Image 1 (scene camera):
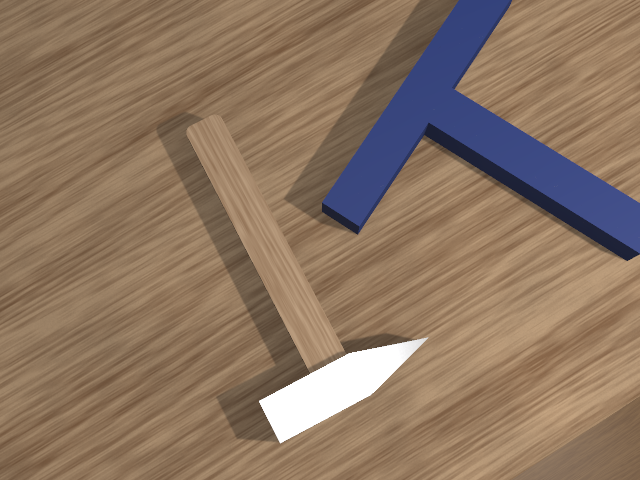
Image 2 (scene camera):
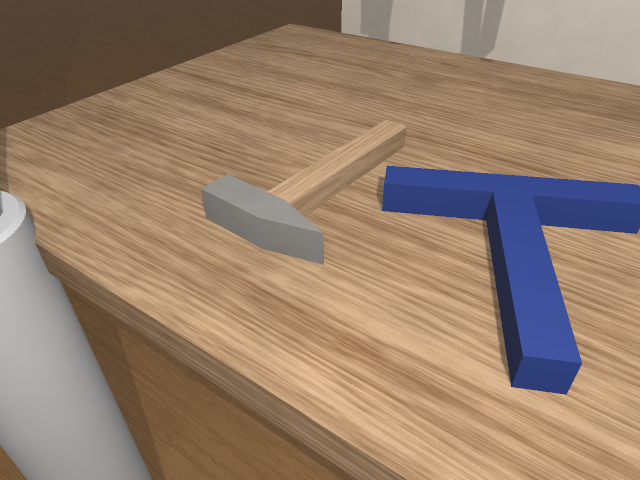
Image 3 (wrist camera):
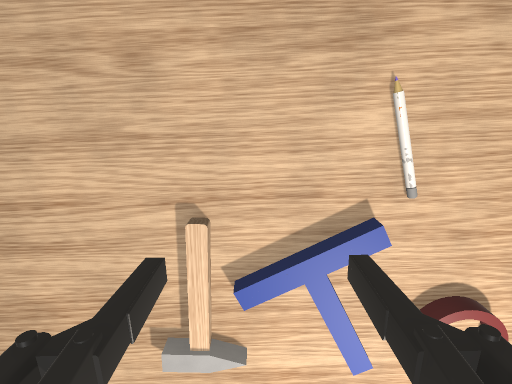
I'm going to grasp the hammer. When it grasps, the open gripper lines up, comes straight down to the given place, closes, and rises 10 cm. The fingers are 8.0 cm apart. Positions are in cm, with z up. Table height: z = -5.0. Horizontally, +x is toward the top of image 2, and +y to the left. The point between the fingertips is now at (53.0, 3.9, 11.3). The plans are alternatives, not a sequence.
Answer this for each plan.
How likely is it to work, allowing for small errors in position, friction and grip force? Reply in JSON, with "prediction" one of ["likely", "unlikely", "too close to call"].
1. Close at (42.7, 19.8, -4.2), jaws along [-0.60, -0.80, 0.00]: {"prediction": "likely"}
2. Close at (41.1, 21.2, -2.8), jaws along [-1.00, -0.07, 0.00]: {"prediction": "too close to call"}
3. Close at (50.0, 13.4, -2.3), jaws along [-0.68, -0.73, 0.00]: {"prediction": "unlikely"}
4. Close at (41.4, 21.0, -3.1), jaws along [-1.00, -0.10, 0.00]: {"prediction": "likely"}
